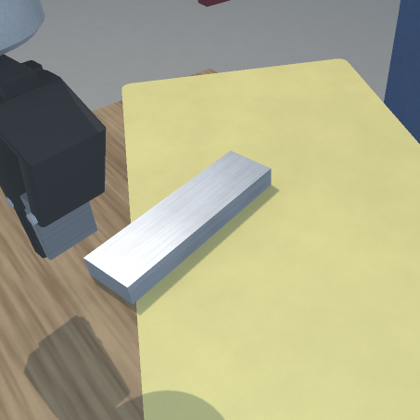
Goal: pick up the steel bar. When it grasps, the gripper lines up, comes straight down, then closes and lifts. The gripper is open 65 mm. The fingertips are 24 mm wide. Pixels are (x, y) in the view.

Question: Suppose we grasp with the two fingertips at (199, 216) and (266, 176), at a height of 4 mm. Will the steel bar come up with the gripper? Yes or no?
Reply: No
